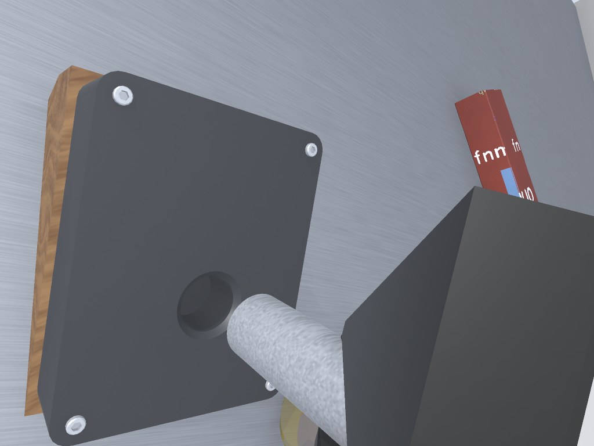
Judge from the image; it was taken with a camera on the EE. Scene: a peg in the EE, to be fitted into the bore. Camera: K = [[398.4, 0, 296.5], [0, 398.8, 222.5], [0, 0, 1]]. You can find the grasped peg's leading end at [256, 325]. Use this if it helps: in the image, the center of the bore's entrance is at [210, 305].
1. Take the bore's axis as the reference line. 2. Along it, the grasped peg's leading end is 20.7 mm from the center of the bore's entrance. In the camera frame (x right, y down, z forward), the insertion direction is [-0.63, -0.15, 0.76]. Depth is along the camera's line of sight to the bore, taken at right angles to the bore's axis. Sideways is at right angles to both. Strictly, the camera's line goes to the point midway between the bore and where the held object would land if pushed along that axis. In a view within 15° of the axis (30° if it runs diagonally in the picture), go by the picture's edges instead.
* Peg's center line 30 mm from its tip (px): [338, 384]
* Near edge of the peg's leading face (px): [234, 310]
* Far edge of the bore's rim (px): [230, 318]
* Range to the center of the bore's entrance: 12.0 cm
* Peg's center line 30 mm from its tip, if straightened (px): [340, 378]
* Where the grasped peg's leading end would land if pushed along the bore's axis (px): [217, 300]
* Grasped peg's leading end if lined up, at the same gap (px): [249, 331]
